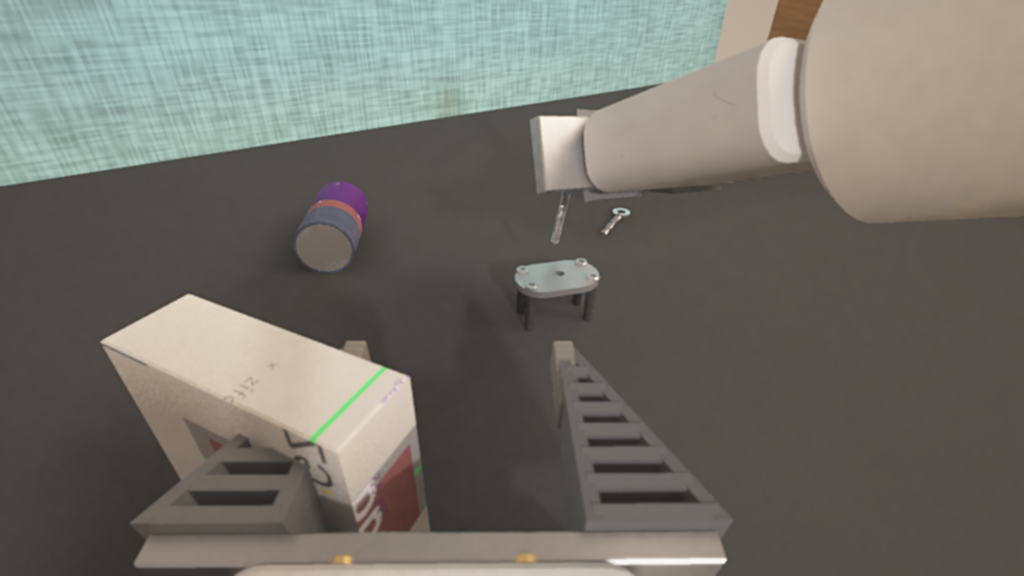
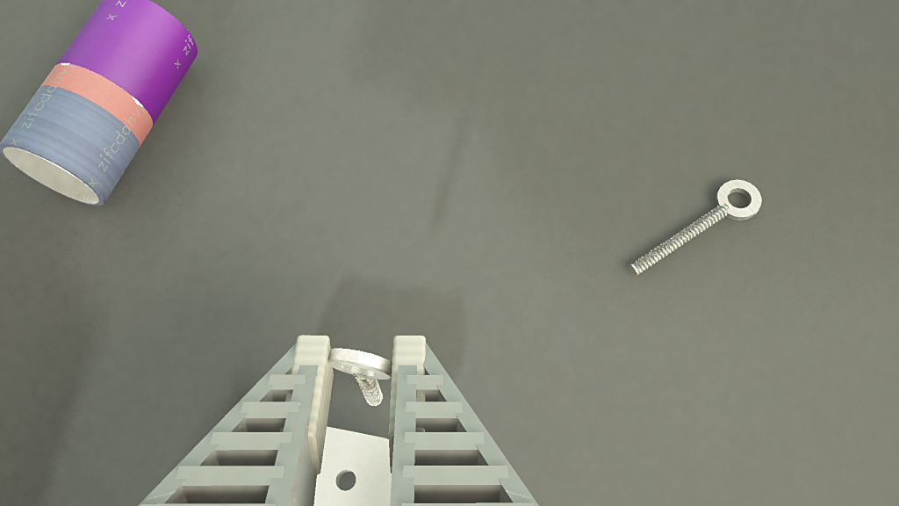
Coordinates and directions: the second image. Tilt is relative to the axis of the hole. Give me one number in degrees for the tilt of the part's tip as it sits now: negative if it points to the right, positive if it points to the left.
+6°
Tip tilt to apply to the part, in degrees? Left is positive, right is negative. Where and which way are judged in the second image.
-6°
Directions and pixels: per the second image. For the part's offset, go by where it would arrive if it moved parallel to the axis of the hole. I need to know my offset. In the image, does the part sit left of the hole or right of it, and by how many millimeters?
Right of it, 7 mm
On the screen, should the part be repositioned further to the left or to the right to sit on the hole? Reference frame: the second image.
It should be repositioned further to the left.
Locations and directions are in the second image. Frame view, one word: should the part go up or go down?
down
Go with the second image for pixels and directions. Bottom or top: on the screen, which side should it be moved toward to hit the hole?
bottom
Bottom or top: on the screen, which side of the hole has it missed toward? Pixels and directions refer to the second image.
top
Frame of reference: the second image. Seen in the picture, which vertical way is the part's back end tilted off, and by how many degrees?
Down, 5°
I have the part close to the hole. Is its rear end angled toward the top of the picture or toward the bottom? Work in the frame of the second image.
Bottom
